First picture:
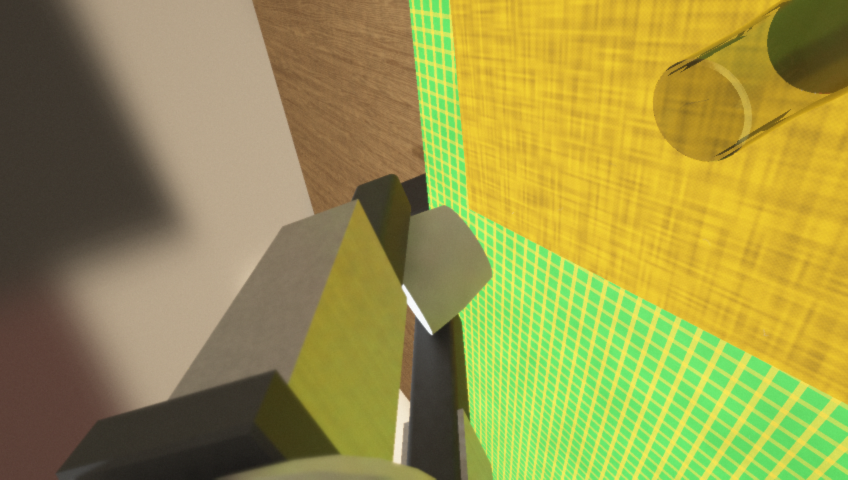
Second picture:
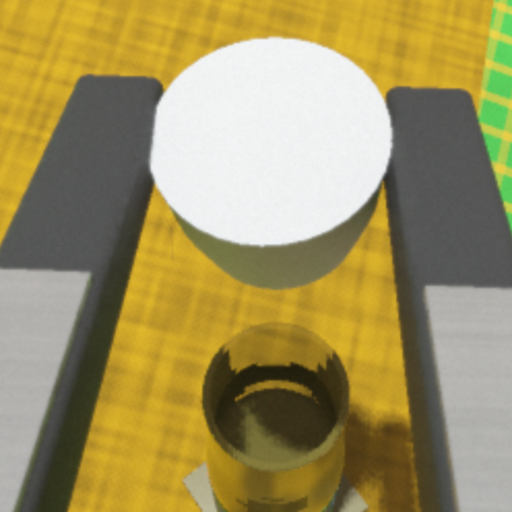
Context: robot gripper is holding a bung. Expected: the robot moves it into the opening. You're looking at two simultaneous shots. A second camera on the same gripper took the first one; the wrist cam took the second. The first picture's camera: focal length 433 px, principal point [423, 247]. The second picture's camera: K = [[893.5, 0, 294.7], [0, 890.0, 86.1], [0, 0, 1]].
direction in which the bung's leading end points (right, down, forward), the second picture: [0.05, 0.57, 0.82]
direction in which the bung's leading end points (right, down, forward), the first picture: [0.83, -0.54, 0.16]
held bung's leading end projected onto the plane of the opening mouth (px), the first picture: [693, 112]
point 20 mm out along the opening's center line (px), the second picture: [276, 364]
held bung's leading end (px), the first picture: [465, 242]
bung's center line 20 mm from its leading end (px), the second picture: [270, 145]
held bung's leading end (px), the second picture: [279, 211]
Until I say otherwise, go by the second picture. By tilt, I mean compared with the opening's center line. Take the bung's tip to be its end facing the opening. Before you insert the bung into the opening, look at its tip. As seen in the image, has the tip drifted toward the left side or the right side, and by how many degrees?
The right side, 4 degrees
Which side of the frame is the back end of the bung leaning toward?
Left
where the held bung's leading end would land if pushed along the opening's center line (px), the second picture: [276, 388]
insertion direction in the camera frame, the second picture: [-0.02, 0.59, 0.81]
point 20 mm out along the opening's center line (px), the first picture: [649, 140]
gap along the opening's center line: 89.0 mm
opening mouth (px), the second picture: [276, 392]
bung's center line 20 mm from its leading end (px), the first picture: [408, 280]
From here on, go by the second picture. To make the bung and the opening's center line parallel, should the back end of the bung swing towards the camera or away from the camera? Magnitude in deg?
away, 1°
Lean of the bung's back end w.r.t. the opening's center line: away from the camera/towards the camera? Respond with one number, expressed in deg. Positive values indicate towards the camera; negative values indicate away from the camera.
1
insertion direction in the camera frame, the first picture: [0.86, -0.48, 0.17]
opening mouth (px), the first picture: [696, 113]
